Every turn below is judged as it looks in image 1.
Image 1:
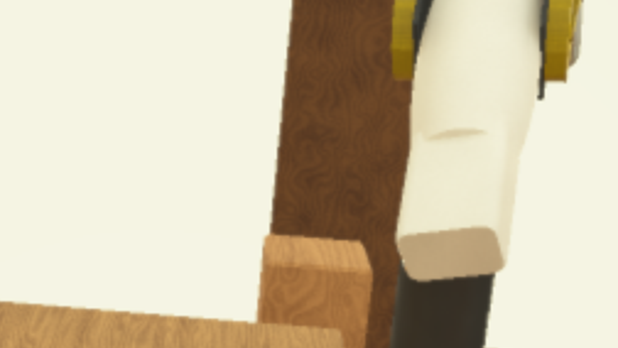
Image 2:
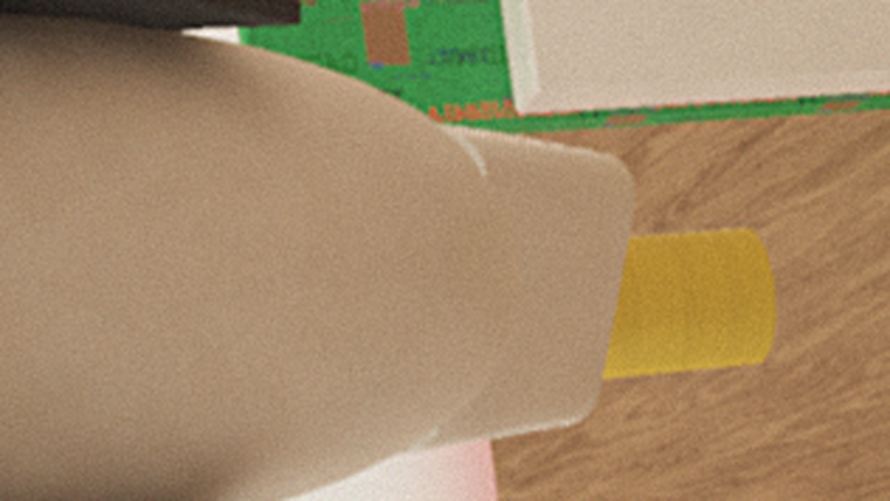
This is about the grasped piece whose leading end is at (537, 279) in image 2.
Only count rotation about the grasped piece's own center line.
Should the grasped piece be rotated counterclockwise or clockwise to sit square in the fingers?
clockwise
